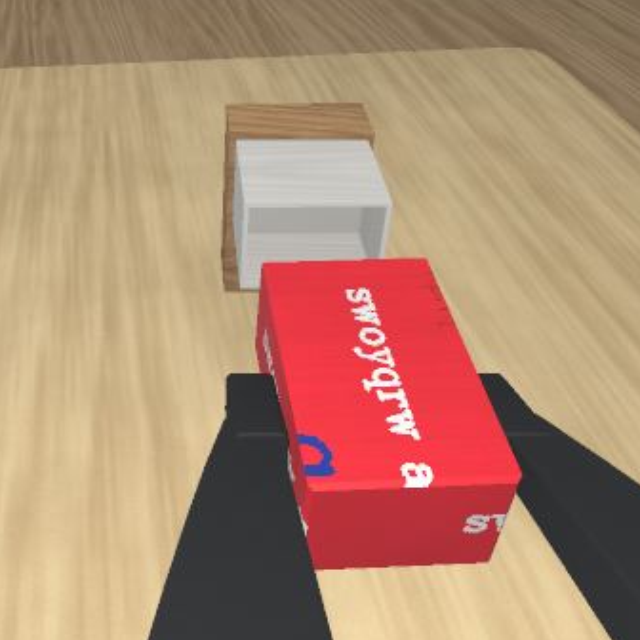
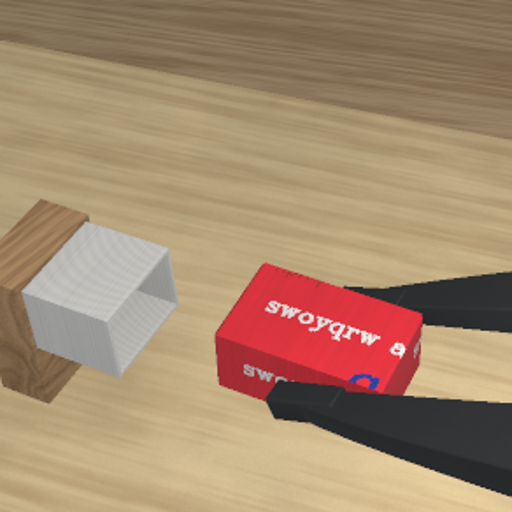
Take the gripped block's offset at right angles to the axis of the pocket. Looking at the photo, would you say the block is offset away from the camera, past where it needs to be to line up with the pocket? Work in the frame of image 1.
No
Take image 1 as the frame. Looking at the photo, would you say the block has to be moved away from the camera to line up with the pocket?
Yes
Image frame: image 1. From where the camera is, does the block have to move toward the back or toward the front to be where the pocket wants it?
back
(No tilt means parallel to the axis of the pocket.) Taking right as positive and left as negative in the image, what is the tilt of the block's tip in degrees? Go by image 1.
-2°
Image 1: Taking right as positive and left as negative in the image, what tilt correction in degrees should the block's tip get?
2°
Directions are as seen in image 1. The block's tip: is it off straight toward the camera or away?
Toward, by 4°.
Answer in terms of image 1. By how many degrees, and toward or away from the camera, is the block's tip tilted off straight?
4 degrees, toward the camera.
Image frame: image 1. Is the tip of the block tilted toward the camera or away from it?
toward
